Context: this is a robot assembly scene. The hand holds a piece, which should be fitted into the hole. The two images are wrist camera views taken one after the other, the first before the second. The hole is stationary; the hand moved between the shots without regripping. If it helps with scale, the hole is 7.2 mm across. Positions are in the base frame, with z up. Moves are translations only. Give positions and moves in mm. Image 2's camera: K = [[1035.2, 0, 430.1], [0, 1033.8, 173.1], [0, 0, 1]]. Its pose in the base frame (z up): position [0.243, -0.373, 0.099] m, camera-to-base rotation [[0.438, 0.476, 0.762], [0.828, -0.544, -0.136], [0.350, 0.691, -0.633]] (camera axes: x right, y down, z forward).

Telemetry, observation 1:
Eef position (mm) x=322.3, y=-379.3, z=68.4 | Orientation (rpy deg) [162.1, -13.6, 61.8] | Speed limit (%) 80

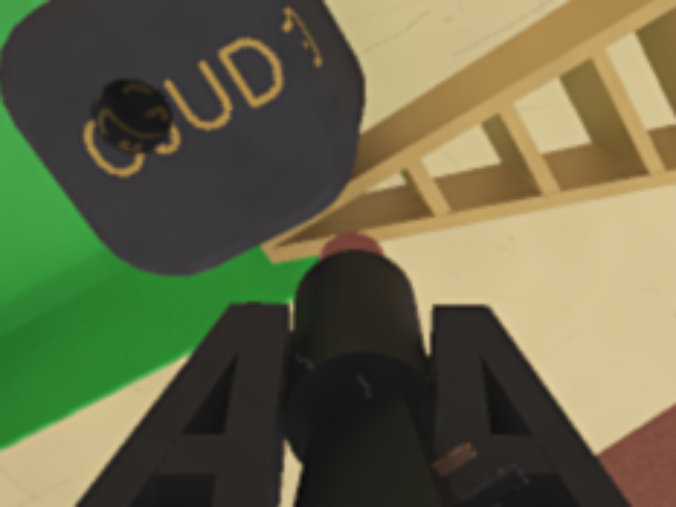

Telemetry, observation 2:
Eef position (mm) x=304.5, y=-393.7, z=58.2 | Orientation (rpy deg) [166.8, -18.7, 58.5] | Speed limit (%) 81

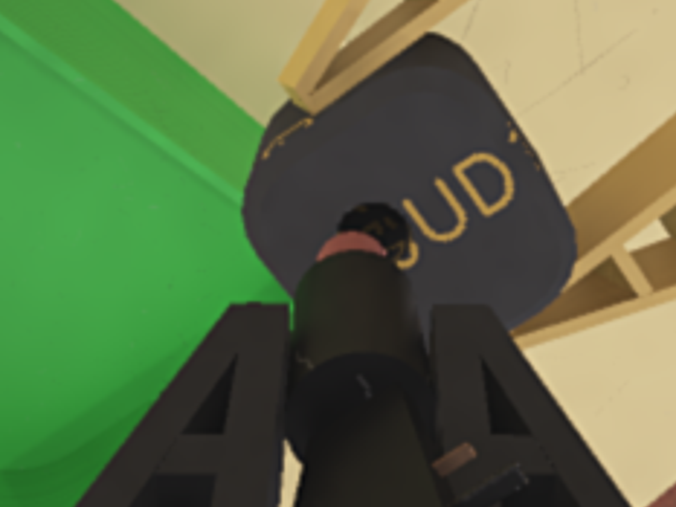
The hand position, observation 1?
x=322.3, y=-379.3, z=68.4

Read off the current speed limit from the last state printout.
81%
